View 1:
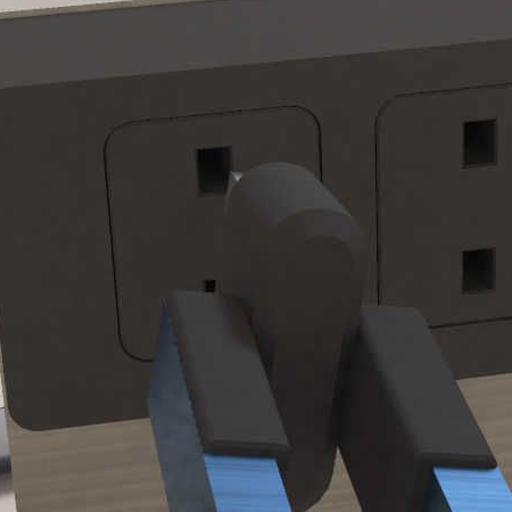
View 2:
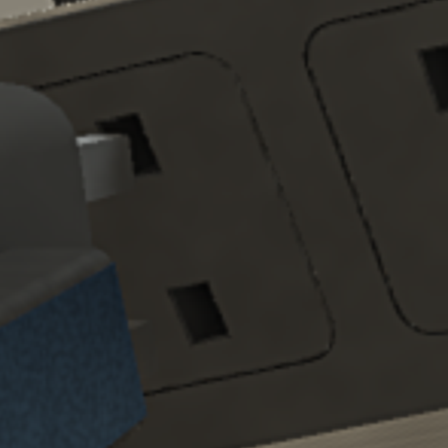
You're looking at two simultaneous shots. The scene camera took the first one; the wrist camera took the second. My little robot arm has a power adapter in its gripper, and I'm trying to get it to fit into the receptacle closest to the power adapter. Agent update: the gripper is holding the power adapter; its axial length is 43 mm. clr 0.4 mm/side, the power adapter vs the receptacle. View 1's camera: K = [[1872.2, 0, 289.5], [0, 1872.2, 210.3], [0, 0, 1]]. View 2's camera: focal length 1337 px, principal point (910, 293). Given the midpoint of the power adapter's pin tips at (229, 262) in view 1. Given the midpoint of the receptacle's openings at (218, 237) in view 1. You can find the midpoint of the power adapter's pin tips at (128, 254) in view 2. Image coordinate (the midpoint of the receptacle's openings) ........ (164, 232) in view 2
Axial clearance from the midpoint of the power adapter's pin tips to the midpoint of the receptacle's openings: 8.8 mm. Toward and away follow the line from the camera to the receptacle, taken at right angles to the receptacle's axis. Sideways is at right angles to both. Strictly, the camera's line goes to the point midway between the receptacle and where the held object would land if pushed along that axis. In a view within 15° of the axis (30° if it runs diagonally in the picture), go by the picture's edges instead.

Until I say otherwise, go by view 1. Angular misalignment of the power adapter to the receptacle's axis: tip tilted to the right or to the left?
Left
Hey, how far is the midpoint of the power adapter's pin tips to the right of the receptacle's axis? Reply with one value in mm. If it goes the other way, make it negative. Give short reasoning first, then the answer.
Tip at (229, 262), receptacle at (218, 237)
Gap along the axis ≈ 8.8 mm
Pushed straight in, it lands at (220, 237)
Its miss has a component of 2.3 px to the right
Scale that way ≈ 6.57 px/mm
Offset = 2.3 / 6.57 = 0.4 mm
Answer: 0.4
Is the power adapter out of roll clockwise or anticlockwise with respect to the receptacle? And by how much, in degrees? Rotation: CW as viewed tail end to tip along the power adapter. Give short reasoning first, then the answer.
Across its tip, its midline runs from (216, 261) to (242, 263)
Matched to the receptacle, that would run from (216, 264) to (242, 260)
So it's rolled about 12° clockwise
Answer: 12° clockwise
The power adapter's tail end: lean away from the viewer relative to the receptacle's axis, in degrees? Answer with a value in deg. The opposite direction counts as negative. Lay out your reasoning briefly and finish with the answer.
If it were straight, the power adapter would be seen about 28° from end-on
It's seen about 23° from end-on
Its tail end leans 28 - 23 = 5° toward the viewer, so its tip points away from the viewer
Answer: -5
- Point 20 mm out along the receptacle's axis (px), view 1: (238, 297)
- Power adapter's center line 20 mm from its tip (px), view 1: (261, 310)
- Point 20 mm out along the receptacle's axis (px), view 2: (69, 286)
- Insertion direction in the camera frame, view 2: [0.00, -0.34, 0.94]
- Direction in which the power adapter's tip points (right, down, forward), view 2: [-0.05, -0.22, 0.97]
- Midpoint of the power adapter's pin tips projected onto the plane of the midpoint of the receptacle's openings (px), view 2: (167, 232)
